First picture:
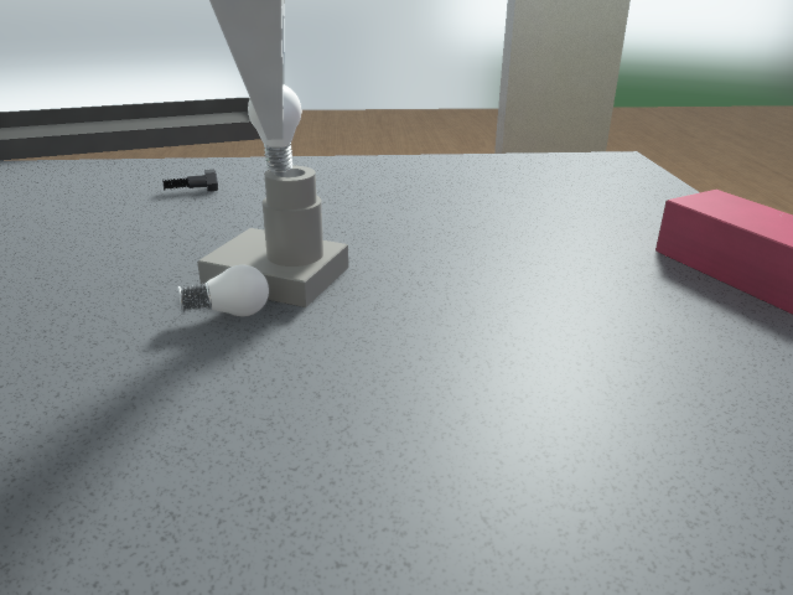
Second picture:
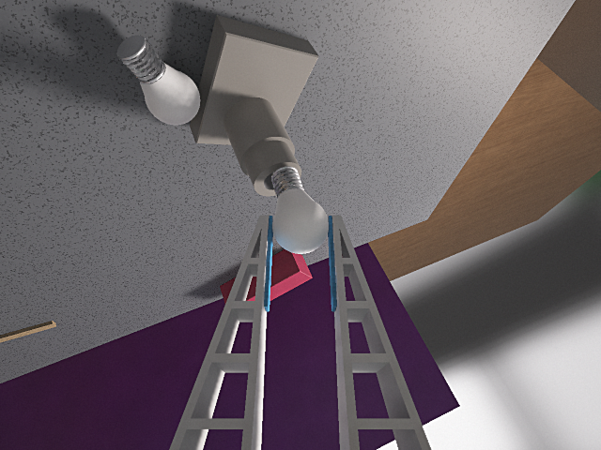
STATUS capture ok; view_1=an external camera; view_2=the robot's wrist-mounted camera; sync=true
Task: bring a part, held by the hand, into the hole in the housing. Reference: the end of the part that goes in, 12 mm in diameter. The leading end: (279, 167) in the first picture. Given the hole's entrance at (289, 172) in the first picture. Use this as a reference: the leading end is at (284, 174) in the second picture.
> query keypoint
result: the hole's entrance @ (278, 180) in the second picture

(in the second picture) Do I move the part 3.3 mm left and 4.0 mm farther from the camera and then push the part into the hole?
No. Swing the part's rear end 7° right, pivoting on its leading end. Then make that move, and push it straight in.
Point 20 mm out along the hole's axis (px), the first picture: (286, 127)
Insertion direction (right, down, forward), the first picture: [-0.01, 0.88, 0.47]
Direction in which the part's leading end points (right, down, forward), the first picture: [-0.03, 0.82, 0.57]
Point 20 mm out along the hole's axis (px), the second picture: (295, 216)
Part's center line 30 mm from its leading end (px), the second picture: (303, 235)
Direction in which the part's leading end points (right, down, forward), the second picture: [-0.27, -0.85, 0.46]
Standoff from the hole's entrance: 1.7 mm
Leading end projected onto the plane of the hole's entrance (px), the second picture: (282, 171)
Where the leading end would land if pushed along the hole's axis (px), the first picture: (279, 171)
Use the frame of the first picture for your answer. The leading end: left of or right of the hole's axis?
Left
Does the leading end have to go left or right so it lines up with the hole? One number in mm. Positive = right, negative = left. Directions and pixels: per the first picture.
4.4
